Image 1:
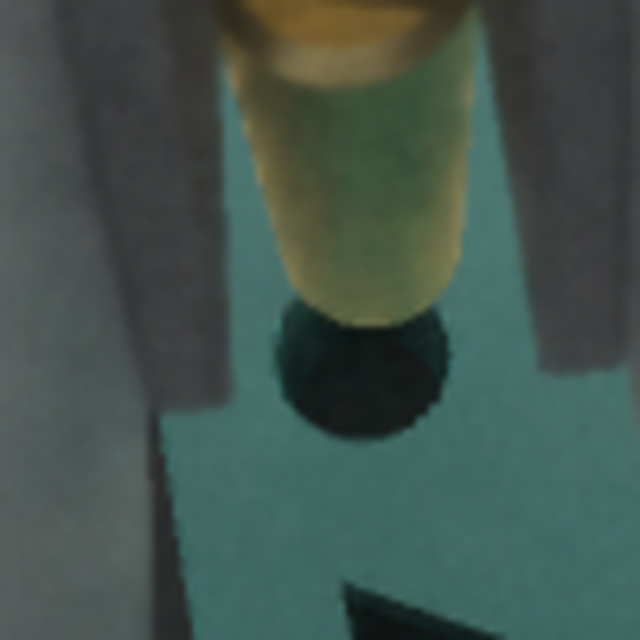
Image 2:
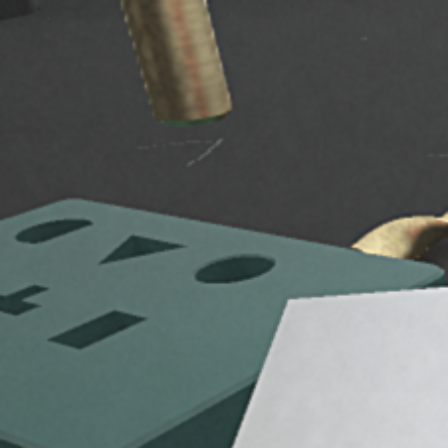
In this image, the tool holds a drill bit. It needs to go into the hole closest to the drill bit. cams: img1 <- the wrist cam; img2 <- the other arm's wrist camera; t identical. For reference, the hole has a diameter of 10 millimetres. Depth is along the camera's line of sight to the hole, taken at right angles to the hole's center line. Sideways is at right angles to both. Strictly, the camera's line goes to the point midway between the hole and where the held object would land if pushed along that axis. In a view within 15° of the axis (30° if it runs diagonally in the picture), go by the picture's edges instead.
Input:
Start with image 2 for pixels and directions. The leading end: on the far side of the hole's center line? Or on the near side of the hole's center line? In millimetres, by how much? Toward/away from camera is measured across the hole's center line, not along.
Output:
near side, 2.3 mm
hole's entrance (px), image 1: (362, 353)
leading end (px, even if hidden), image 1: (371, 242)
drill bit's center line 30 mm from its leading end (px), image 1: (351, 49)
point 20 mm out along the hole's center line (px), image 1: (351, 281)
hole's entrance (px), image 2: (234, 268)
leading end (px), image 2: (195, 119)
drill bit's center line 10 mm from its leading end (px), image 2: (170, 28)
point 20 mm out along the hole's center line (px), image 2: (191, 110)
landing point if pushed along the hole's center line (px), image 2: (237, 273)
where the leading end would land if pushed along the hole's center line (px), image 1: (379, 318)
